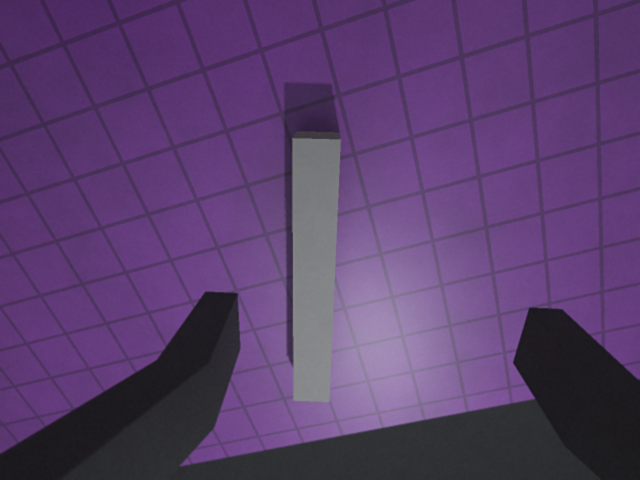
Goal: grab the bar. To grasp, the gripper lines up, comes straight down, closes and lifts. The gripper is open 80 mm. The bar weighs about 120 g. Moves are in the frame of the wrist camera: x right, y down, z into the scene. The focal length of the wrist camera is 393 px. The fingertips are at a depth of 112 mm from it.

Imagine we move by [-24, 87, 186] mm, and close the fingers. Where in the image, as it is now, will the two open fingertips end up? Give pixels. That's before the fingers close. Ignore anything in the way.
[258, 385] and [363, 391]

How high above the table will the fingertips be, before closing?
15 mm

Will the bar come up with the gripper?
Yes.

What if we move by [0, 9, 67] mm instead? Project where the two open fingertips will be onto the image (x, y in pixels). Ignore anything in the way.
[269, 310] and [445, 318]

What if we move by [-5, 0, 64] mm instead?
[257, 292] and [436, 301]
